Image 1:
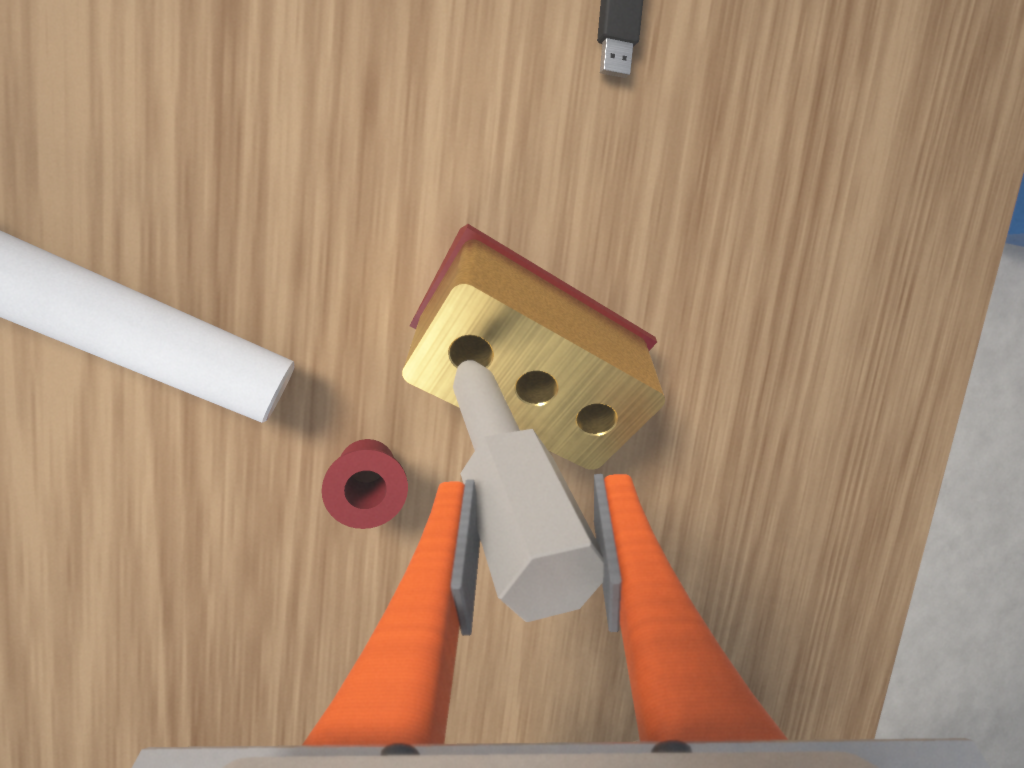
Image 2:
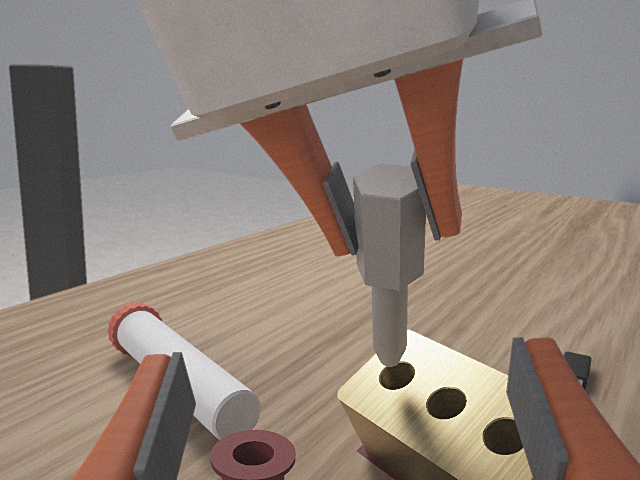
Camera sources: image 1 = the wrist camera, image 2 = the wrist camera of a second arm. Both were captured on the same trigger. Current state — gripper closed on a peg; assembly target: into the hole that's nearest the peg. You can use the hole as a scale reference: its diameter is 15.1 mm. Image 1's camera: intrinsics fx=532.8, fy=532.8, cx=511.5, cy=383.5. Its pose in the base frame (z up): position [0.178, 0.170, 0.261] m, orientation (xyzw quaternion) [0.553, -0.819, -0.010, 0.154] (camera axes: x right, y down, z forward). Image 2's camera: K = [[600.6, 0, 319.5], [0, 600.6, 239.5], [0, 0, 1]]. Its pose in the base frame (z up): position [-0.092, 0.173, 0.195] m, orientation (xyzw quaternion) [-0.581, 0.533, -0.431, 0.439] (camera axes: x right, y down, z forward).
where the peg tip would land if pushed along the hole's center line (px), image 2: (396, 375)
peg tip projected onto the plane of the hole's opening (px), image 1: (471, 354)
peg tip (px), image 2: (389, 359)
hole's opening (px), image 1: (470, 354)
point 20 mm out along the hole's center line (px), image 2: (382, 341)
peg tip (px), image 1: (468, 371)
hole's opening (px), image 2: (396, 375)
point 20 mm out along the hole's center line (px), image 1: (465, 388)
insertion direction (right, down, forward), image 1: [0.02, -0.59, 0.81]
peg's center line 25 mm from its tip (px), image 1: (486, 414)
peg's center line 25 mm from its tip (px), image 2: (389, 314)
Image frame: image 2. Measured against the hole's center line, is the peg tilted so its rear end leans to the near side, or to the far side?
near side
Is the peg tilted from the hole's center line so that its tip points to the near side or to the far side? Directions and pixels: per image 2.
far side
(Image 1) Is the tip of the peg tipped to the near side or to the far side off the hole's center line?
far side
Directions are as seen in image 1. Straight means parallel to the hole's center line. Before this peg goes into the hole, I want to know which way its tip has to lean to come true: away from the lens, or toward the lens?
Toward the lens
